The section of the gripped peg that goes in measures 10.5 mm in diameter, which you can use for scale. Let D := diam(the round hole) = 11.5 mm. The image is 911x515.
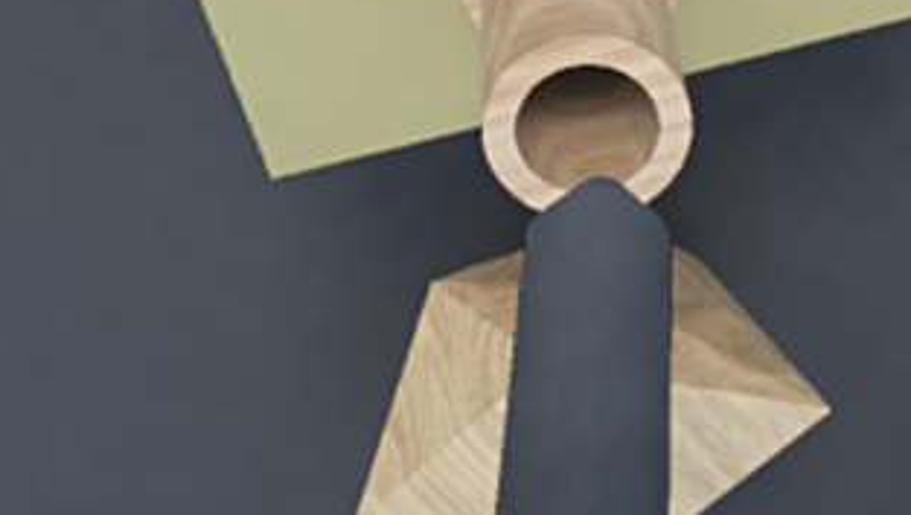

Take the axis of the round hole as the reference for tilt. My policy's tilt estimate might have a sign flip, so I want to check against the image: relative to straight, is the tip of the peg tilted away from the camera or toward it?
The tip is tilted toward the camera.
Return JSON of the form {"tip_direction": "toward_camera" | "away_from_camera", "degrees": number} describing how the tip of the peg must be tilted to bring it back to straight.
{"tip_direction": "away_from_camera", "degrees": 5}
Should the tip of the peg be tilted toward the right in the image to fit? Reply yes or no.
no
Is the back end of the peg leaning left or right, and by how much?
Left, 6°
